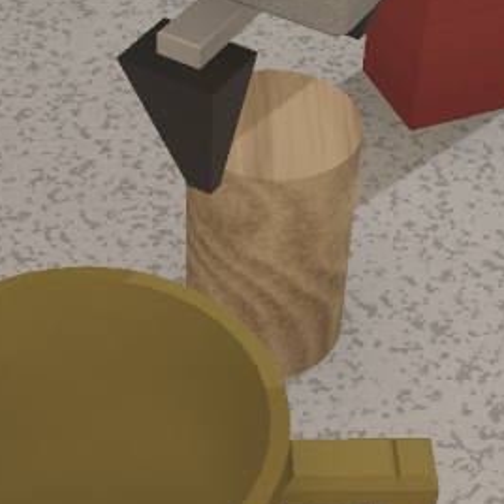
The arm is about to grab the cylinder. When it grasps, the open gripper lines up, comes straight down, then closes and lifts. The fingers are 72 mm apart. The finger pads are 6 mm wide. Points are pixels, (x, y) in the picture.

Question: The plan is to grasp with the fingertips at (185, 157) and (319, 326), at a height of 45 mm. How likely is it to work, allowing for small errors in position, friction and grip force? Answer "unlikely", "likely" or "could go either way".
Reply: could go either way
